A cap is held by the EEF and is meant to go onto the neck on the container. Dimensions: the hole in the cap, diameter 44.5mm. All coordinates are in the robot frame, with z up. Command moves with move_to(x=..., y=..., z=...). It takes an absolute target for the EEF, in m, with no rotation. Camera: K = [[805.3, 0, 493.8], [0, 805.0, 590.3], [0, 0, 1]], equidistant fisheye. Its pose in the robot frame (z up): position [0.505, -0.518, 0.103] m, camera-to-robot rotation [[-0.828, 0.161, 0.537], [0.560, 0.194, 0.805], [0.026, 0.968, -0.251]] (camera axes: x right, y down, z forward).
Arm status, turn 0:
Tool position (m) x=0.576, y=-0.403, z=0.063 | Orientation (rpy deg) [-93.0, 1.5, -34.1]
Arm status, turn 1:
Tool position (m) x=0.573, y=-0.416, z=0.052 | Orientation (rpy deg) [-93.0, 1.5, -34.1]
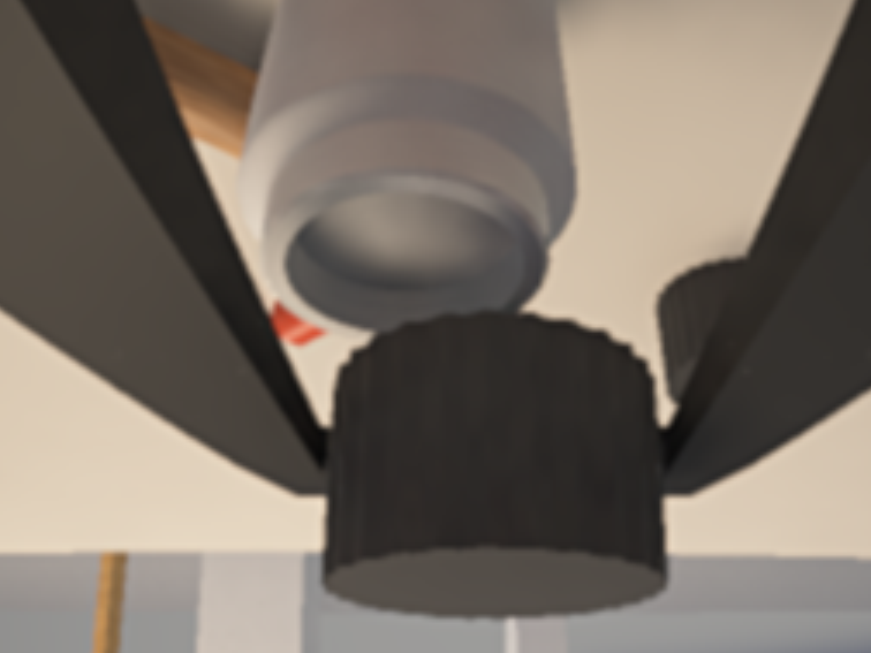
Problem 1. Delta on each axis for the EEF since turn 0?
x=-0.003, y=-0.013, z=-0.011

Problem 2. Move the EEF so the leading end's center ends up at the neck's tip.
move_to(x=0.576, y=-0.435, z=0.038)

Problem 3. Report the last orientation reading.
[-93.0, 1.5, -34.1]

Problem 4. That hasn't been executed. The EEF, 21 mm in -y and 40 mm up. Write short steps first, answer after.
Now at x=0.573, y=-0.416, z=0.052
Move by x=0.000, y=-0.021, z=0.040
x: 0.573 + 0.000 = 0.573
y: -0.416 - 0.021 = -0.437
z: 0.052 + 0.040 = 0.092
Final answer: move_to(x=0.573, y=-0.437, z=0.092)
